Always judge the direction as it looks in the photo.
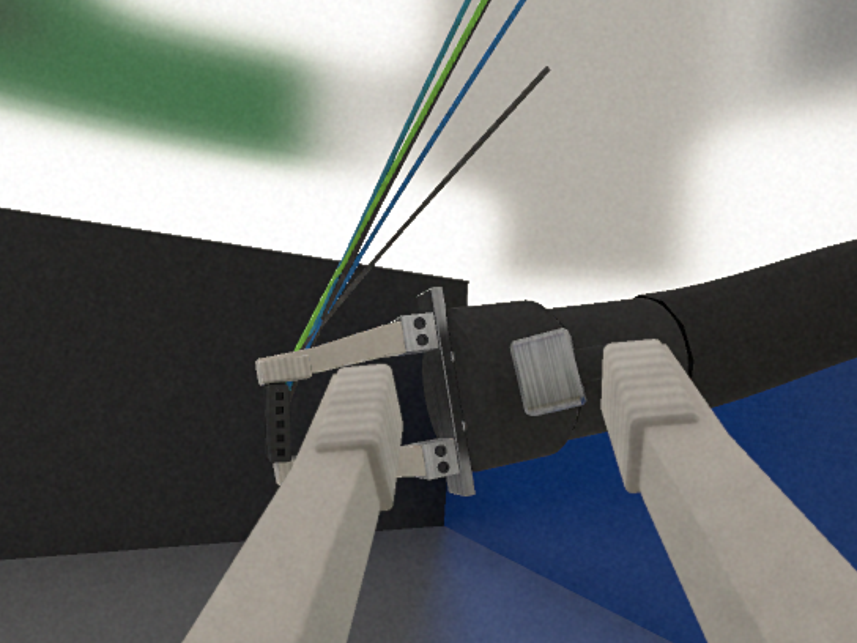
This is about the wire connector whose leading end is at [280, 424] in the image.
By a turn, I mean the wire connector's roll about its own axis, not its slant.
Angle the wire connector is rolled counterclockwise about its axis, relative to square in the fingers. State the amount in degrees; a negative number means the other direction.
-8
